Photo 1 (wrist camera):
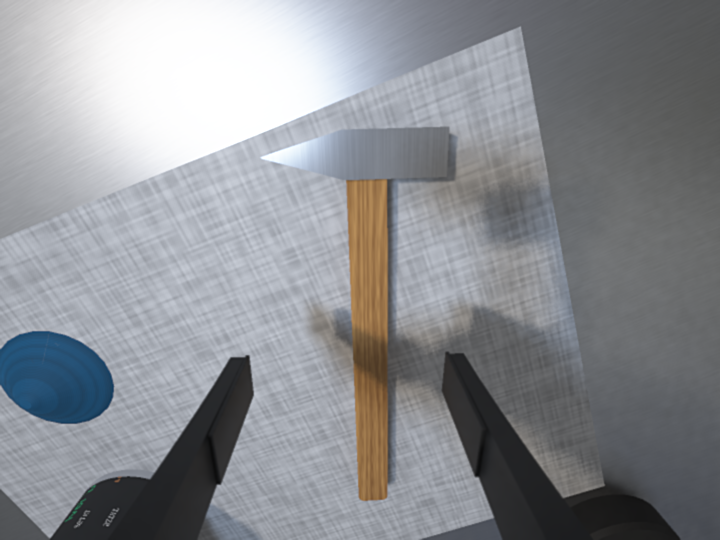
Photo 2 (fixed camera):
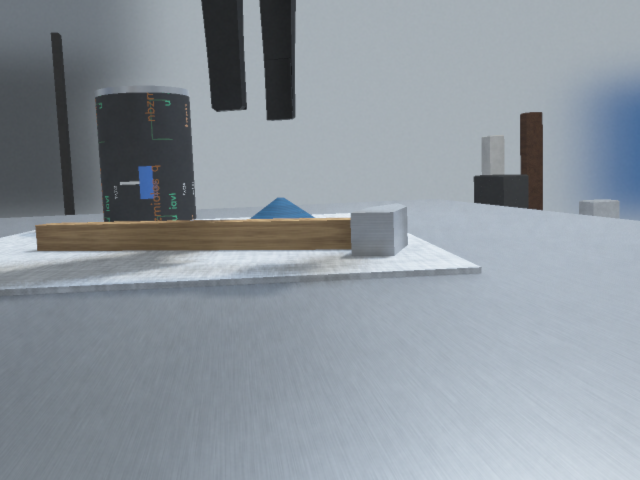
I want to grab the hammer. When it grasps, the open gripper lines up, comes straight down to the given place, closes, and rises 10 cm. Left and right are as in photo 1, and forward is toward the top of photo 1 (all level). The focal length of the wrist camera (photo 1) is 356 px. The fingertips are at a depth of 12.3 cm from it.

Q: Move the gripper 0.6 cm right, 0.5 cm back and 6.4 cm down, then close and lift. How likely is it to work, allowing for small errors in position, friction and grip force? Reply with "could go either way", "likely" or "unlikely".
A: likely
